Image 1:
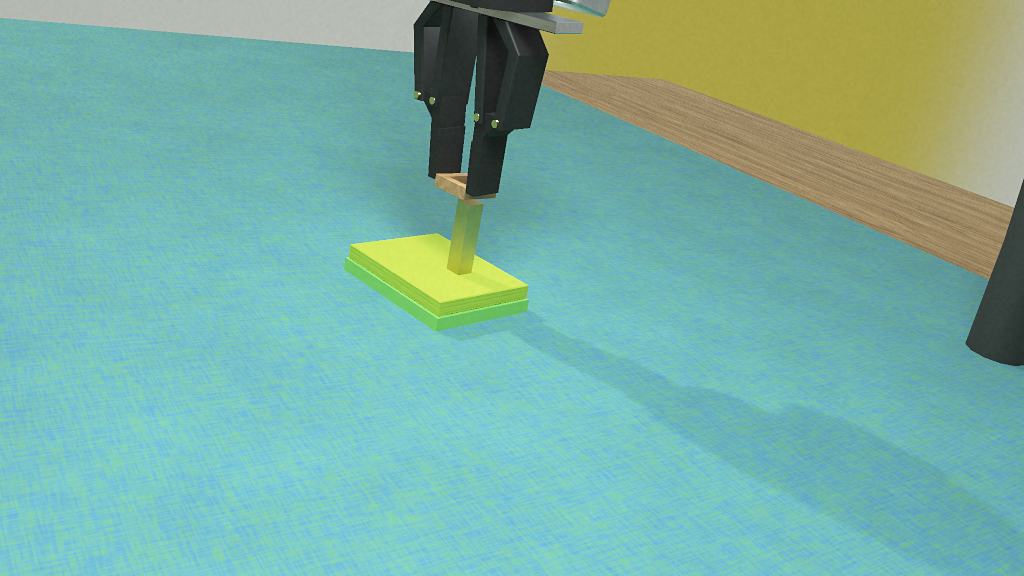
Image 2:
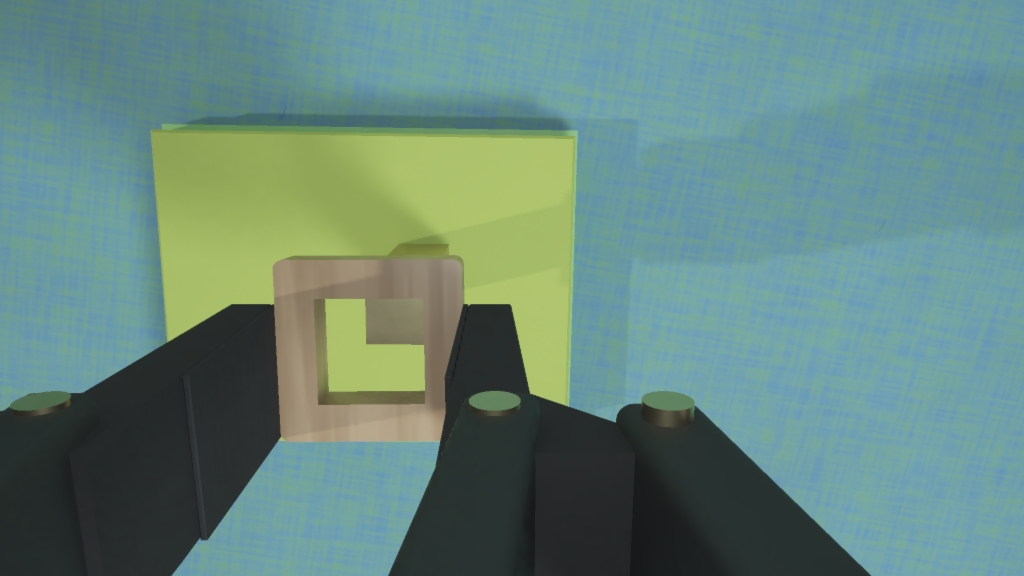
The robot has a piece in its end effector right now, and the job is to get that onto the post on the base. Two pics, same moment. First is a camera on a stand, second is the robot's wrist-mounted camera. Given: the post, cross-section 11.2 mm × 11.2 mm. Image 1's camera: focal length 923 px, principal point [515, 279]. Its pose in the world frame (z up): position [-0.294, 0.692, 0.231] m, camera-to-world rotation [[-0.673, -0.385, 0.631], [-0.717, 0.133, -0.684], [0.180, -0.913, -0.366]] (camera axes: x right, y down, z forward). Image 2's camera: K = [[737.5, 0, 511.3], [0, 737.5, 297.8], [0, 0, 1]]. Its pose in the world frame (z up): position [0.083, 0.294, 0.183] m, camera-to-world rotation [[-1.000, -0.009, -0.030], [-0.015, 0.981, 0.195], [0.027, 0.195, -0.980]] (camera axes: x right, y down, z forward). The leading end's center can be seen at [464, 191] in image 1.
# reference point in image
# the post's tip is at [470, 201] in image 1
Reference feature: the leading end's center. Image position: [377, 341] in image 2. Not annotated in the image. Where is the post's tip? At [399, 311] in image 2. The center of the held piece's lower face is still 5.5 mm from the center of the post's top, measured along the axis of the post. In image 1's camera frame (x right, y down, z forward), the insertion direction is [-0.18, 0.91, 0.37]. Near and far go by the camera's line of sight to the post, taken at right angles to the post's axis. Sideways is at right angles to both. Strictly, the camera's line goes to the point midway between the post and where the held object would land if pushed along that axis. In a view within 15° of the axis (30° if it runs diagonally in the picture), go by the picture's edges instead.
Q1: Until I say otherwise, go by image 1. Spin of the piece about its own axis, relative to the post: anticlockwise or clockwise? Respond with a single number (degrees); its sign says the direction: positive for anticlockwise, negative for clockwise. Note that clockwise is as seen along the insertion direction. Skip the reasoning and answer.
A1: 1

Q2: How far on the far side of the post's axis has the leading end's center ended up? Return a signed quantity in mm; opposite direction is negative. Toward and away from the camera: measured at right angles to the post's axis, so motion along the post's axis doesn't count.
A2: -0.5

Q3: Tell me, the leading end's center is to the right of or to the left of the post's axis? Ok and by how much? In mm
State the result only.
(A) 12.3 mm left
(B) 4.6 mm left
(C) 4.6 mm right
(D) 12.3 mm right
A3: B

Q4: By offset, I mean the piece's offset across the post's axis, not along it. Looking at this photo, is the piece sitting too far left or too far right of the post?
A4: It's sitting too far left.

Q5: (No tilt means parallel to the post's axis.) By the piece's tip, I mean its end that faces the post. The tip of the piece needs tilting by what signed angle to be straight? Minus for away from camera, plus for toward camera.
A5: -2°

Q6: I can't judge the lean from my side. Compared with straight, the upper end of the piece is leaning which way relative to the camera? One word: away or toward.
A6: away

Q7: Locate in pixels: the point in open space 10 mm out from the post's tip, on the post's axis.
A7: [473, 185]

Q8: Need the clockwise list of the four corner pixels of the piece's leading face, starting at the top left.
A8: [433, 185], [466, 184], [496, 198], [462, 200]

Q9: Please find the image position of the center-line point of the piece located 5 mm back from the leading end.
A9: [466, 184]

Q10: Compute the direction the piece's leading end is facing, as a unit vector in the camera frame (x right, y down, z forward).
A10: [-0.21, 0.92, 0.33]

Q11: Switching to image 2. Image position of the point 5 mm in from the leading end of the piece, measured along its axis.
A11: [372, 348]

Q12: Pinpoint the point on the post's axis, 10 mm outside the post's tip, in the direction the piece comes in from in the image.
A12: [391, 325]

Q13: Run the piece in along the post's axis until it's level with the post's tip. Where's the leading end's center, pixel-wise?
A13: [382, 333]

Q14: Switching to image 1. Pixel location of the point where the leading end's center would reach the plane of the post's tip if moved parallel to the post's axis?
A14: [463, 200]

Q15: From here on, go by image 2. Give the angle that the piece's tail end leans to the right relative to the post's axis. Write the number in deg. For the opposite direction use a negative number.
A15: -2

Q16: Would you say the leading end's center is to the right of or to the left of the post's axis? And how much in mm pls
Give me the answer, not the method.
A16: 0.6 mm left

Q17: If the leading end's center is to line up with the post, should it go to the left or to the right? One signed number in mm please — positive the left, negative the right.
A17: -0.6

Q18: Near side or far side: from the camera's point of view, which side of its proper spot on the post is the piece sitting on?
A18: Far side
